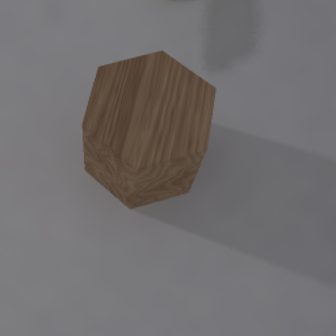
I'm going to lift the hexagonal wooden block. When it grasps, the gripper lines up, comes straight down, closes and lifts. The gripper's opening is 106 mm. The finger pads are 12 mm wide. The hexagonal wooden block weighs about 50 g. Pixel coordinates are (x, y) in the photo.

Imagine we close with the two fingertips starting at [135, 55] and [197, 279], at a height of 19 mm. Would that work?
Yes.
